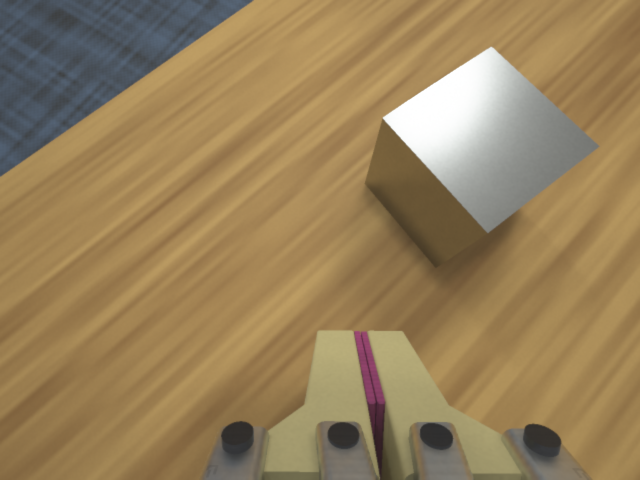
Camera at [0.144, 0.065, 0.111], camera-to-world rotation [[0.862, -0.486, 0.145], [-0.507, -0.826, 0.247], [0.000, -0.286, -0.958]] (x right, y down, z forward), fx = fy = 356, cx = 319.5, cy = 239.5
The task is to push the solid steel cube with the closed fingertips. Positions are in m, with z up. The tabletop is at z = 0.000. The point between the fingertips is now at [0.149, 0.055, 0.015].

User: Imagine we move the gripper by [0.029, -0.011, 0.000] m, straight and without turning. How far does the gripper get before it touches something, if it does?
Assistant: All the way
